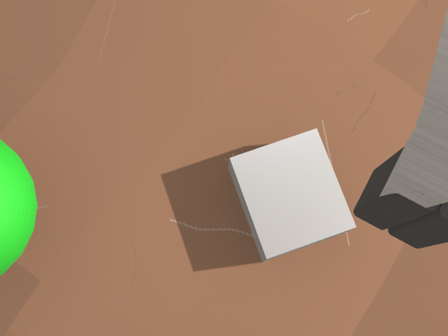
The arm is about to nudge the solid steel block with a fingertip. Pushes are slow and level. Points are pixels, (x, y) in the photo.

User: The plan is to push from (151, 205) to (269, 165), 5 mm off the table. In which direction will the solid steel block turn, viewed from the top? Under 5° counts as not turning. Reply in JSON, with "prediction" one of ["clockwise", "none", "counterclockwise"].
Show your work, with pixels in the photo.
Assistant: In the photo, it goes mostly right.
The center of mass is at (289, 196).
The push's line passes above the center of mass.
Pushing right, above the center of mass, turns it clockwise.
Answer: {"prediction": "clockwise"}
